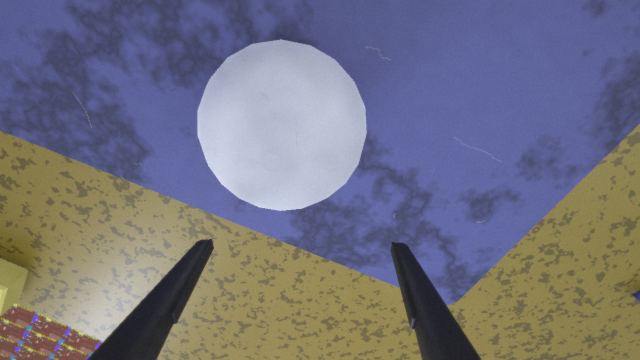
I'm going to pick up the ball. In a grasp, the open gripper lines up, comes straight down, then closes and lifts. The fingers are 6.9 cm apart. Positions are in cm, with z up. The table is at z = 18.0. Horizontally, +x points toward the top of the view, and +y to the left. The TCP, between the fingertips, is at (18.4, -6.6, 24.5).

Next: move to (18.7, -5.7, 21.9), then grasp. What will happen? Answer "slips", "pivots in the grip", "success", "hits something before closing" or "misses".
slips
